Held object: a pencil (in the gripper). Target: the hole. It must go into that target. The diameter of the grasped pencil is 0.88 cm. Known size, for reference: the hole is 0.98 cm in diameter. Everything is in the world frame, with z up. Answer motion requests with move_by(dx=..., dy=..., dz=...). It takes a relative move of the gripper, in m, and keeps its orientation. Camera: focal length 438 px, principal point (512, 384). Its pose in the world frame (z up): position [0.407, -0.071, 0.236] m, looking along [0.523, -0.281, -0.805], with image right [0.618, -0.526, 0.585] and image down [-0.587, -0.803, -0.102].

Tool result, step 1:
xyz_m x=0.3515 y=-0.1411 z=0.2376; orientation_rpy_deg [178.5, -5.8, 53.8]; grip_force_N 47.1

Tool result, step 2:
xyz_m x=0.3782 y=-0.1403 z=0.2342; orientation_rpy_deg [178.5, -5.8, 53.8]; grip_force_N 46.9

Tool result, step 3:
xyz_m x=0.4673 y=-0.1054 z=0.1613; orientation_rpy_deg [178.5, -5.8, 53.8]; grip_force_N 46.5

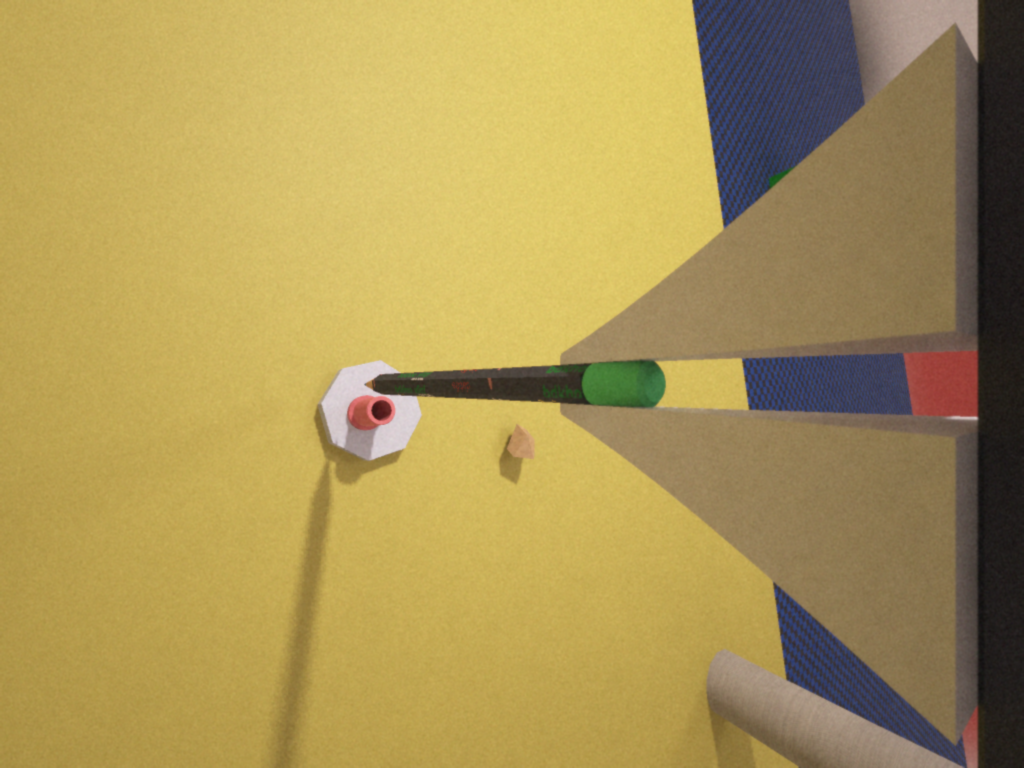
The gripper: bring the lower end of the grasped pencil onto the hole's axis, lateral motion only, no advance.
move_by(dx=-0.0001, dy=-0.0146, dz=0.0000)
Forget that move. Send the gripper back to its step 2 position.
move_by(dx=-0.0891, dy=-0.0349, dz=0.0729)
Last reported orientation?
[178.5, -5.8, 53.8]
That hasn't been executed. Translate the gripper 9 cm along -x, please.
move_by(dx=-0.0900, dy=0.0000, dz=0.0000)
